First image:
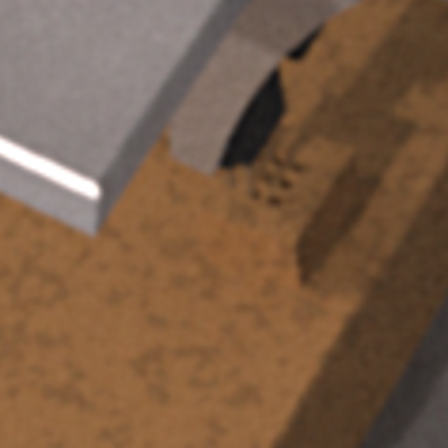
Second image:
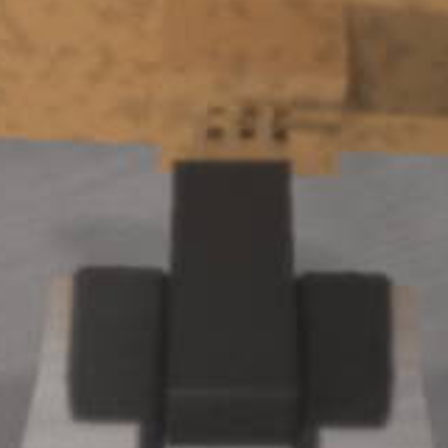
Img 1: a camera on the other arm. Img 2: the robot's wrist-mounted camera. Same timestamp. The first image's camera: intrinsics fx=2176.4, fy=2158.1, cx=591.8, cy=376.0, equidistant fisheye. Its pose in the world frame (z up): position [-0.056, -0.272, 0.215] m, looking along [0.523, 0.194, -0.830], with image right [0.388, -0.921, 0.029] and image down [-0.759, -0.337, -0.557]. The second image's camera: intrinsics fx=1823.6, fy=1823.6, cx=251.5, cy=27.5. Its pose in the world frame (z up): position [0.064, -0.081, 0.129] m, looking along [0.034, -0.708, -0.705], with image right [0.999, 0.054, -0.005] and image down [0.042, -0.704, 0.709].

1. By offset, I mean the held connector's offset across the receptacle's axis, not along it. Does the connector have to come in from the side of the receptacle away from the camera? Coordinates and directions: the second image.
No
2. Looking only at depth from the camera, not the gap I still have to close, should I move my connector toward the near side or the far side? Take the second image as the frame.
Toward the far side.
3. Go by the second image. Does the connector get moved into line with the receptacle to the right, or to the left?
right
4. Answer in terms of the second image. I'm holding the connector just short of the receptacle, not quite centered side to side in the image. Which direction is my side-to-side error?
Leftward.
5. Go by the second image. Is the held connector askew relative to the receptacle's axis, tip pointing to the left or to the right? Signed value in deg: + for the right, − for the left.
-1
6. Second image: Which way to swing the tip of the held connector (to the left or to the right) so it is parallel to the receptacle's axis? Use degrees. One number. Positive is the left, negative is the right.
-1
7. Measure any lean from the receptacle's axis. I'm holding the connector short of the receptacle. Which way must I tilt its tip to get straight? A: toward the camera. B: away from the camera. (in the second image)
A
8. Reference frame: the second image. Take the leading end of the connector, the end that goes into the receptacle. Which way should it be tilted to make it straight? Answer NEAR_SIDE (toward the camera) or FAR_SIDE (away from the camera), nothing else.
NEAR_SIDE
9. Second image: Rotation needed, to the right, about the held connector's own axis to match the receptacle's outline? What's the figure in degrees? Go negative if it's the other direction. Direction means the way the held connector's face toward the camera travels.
+2
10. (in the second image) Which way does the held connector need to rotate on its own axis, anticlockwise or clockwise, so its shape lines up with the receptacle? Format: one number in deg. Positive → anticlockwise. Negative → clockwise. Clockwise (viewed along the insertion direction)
-2
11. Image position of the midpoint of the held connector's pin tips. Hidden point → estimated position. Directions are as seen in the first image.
[252, 172]
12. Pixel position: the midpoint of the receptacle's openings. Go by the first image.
[276, 178]
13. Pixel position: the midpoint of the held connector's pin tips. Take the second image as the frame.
[230, 127]
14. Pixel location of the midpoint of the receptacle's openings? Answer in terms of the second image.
[249, 125]
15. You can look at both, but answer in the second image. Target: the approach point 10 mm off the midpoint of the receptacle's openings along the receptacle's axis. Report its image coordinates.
[249, 224]
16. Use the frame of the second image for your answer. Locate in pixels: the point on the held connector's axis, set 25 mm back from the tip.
[231, 391]
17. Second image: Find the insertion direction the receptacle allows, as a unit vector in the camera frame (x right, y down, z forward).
[0.01, -0.71, 0.71]
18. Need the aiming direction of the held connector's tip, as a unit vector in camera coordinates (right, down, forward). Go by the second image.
[-0.01, -0.67, 0.75]
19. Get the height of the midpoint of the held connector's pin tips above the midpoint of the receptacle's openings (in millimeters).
2.0 mm
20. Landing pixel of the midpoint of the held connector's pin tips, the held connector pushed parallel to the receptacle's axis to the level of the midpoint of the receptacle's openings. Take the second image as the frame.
[231, 108]
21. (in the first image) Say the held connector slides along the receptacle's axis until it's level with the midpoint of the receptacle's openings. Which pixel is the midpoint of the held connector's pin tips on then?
[254, 183]
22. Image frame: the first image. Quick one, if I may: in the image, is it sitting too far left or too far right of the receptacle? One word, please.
left
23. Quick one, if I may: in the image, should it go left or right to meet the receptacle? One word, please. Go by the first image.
right
